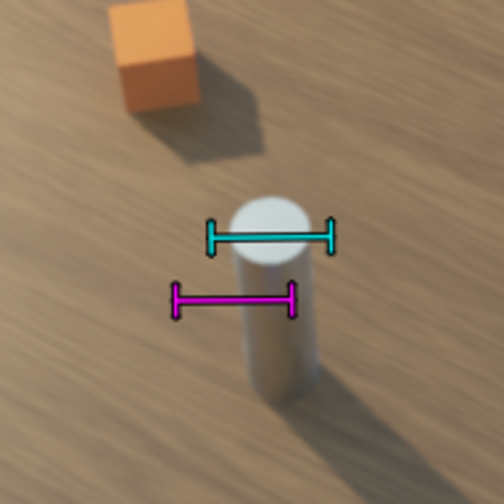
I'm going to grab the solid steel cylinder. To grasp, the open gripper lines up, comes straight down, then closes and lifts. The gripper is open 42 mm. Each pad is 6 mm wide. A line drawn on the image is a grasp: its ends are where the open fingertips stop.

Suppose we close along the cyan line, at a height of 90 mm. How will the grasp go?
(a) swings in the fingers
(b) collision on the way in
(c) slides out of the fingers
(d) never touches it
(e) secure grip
e
